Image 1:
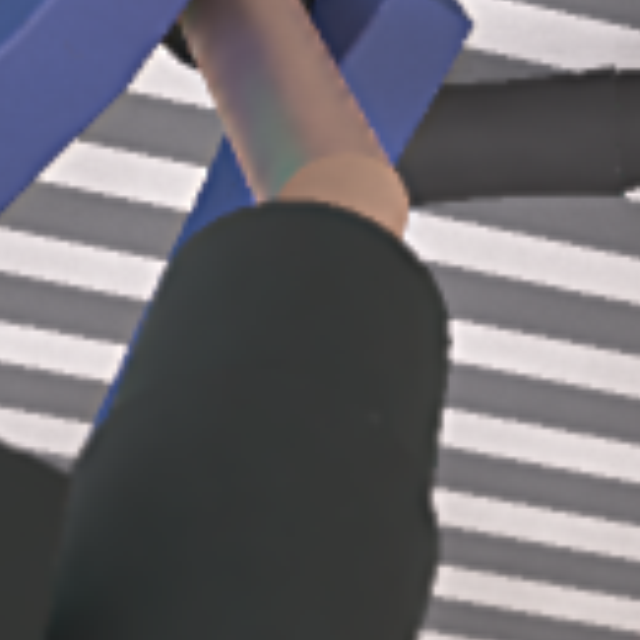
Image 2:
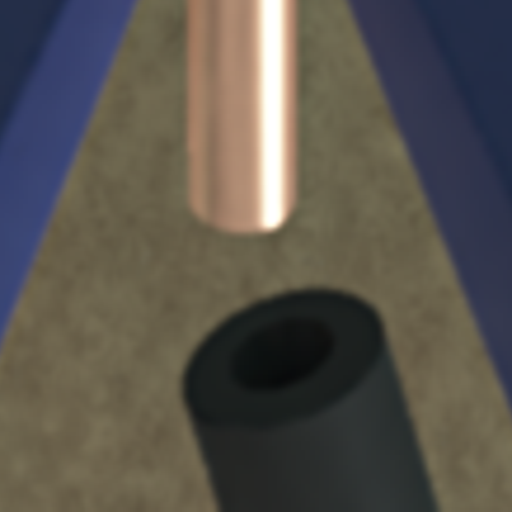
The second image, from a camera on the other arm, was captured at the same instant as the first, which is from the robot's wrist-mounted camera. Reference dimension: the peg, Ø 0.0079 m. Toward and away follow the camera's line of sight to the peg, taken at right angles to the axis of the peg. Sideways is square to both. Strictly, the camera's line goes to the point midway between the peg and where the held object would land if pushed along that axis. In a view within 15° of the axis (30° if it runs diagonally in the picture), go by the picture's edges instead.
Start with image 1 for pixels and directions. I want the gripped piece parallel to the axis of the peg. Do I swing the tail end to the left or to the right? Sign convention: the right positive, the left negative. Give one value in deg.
15
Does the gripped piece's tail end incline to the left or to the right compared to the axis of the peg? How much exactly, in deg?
Left, 15 degrees
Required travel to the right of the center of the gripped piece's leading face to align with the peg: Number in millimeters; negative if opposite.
4.7
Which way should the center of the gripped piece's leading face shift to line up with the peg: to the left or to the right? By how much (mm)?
Right, 4.7 mm
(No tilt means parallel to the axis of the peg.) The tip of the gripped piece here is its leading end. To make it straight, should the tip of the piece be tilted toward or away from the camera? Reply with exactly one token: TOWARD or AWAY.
TOWARD
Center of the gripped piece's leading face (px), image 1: x=300, y=337
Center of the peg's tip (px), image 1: x=340, y=217
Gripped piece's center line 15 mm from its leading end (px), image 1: x=265, y=473
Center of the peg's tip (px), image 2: x=242, y=195
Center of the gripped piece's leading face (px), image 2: x=281, y=353
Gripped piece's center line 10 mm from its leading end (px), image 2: x=318, y=472
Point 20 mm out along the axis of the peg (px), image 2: x=242, y=416
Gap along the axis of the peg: 10.9 mm
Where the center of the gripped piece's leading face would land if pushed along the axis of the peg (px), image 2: x=282, y=229
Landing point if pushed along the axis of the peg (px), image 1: x=262, y=245
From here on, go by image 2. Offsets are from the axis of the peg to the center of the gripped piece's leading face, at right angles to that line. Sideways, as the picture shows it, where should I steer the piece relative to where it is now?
Further left
